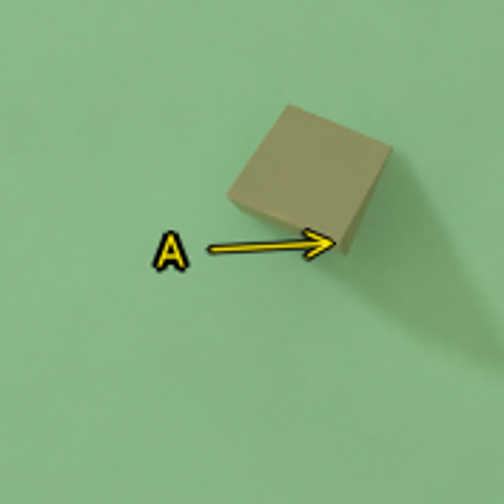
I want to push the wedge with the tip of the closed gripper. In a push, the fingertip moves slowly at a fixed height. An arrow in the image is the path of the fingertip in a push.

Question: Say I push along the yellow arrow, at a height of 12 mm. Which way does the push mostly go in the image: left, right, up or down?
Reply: right

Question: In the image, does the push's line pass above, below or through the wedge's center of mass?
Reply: Below it

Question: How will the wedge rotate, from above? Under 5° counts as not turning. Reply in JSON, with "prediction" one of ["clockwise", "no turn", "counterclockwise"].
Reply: {"prediction": "counterclockwise"}
